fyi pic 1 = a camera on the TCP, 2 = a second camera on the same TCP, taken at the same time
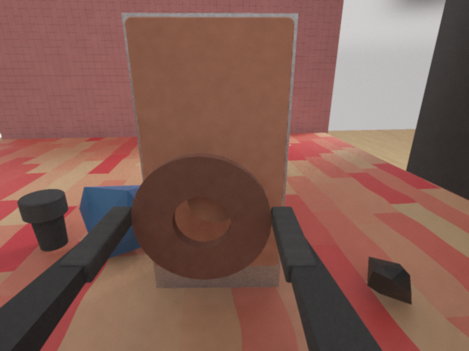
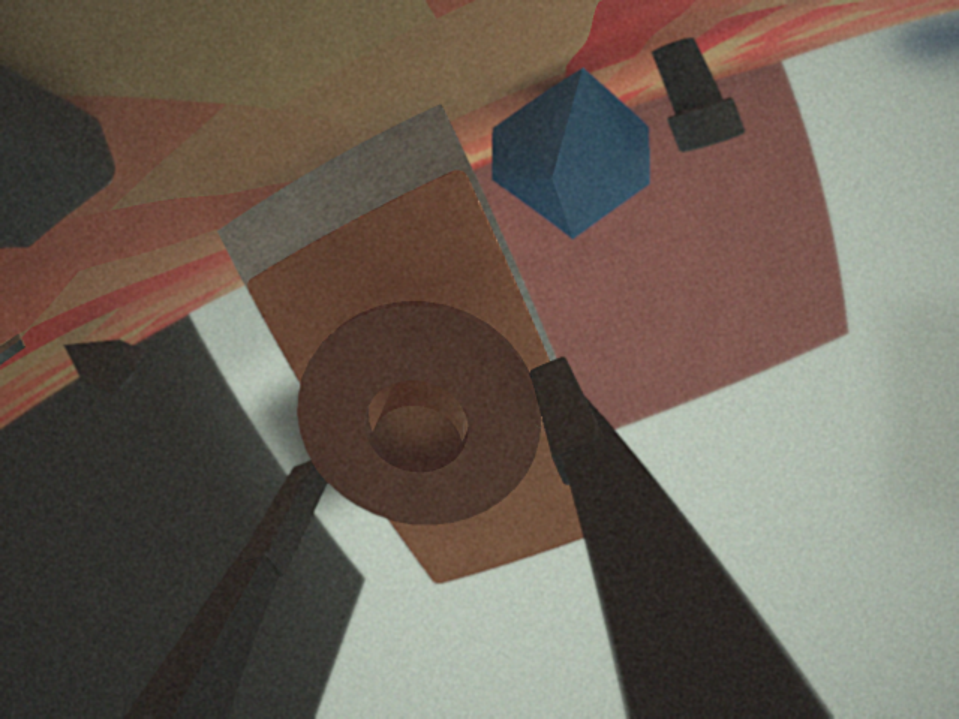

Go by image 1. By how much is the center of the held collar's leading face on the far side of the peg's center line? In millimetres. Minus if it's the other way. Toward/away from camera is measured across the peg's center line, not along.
+9

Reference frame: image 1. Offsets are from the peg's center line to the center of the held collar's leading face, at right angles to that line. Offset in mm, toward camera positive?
-9 mm
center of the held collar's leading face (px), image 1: x=203, y=217
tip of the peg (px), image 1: x=214, y=198
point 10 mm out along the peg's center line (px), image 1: x=212, y=209
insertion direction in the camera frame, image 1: [-0.01, -0.34, 0.94]
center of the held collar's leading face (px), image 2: x=418, y=418
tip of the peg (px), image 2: x=416, y=447
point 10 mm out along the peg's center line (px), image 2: x=411, y=468
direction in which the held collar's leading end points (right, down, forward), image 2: [0.00, -0.34, 0.94]
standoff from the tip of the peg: 2 mm
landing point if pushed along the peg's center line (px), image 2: x=419, y=414
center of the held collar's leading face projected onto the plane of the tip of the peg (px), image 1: x=203, y=215
